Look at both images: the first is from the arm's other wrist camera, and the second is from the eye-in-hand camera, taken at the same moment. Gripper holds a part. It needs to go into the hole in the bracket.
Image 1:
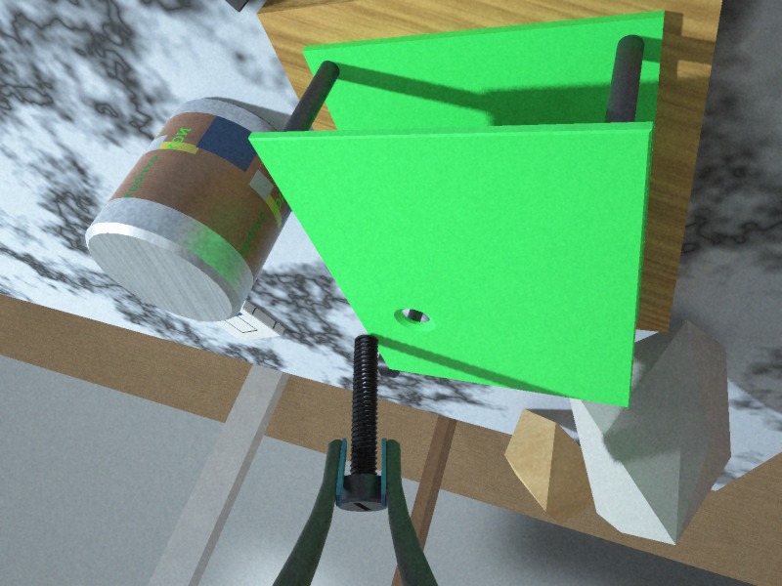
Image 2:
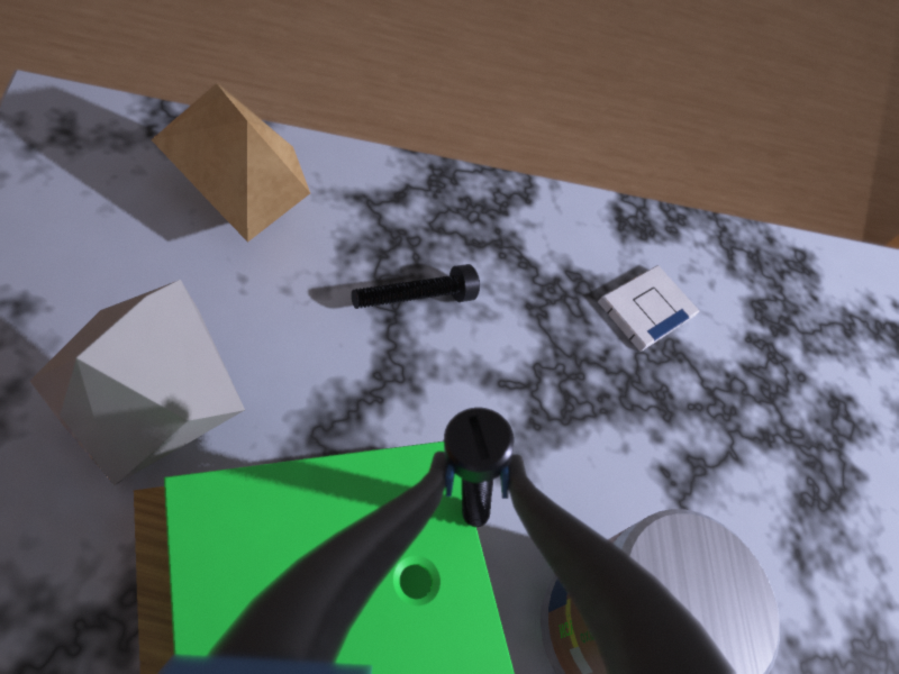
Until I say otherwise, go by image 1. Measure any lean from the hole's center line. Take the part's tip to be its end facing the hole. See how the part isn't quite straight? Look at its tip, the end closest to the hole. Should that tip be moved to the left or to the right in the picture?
Right
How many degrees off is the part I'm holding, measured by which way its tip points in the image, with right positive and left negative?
-17°
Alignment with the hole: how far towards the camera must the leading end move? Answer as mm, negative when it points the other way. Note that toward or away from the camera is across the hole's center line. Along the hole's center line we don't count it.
21.4
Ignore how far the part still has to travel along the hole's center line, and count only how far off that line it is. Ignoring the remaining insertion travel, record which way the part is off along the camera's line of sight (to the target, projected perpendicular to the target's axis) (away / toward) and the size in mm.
Away, 21.4 mm
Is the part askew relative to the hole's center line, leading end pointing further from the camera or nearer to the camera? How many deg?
Further, 3°
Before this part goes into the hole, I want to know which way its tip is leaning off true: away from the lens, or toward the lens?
Away from the lens
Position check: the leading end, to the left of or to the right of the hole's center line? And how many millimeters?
Left, 11.9 mm
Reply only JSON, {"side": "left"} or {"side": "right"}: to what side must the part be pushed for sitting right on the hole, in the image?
{"side": "right"}
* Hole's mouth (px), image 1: (414, 320)
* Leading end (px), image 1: (366, 339)
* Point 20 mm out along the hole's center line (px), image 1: (394, 382)
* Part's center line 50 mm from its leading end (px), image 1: (362, 502)
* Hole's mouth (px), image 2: (417, 580)
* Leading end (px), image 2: (476, 513)
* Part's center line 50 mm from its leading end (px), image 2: (478, 439)
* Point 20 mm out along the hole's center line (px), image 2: (437, 561)
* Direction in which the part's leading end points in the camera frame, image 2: [0.02, 0.53, 0.85]
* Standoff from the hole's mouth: 1.2 mm
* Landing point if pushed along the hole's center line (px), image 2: (474, 515)
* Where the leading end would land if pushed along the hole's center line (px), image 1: (367, 336)
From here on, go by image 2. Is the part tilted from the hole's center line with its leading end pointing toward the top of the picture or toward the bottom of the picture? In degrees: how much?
0°
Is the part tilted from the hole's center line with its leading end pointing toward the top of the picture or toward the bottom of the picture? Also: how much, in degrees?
0°
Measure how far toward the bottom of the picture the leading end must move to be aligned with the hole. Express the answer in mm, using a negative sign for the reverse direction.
18.5
